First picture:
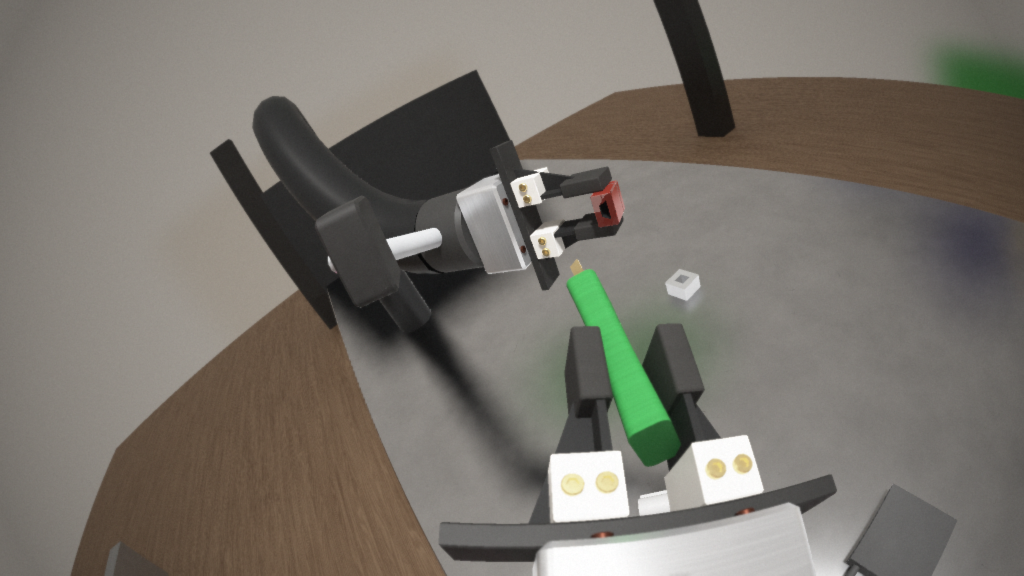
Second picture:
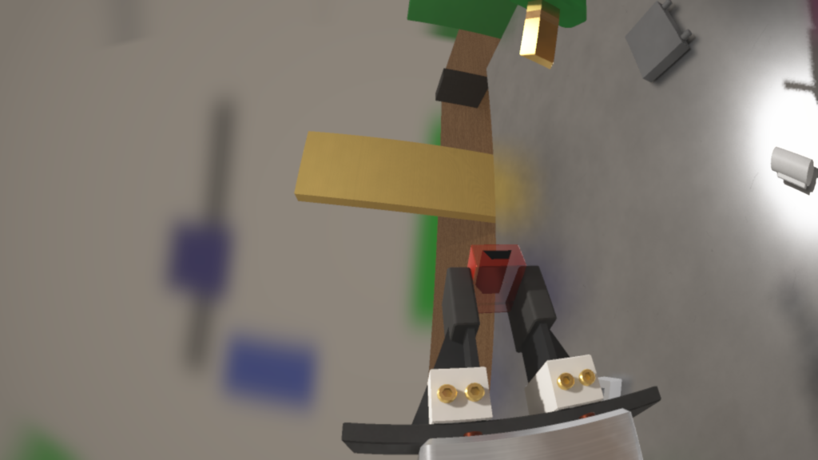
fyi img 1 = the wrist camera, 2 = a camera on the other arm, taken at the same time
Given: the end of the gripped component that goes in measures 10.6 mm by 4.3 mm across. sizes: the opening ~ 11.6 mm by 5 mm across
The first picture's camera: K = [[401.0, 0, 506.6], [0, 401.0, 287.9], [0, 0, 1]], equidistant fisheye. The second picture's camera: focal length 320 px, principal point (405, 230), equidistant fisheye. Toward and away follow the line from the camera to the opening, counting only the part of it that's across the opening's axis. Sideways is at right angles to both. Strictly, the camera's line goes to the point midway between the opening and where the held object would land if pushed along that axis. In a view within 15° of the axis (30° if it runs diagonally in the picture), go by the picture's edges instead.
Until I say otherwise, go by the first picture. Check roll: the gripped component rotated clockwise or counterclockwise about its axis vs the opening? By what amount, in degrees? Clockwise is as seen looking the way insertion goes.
Counterclockwise, 8 deg
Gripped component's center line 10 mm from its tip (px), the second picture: (544, 30)
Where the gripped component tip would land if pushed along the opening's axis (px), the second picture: (503, 254)
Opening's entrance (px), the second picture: (498, 254)
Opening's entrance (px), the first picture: (604, 210)
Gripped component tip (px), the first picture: (577, 269)
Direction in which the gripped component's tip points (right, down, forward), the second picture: [-0.22, 0.96, 0.18]
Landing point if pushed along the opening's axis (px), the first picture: (605, 213)
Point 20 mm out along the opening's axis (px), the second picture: (509, 209)
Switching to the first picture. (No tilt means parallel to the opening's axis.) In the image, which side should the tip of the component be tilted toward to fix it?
Right
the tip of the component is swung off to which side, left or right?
left
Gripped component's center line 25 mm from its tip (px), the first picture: (594, 305)
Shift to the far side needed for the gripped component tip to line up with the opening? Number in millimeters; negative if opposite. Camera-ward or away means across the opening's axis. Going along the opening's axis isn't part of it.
-1.4
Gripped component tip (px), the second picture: (539, 60)
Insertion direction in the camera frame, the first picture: [0.38, -0.50, 0.78]
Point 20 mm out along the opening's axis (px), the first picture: (598, 223)
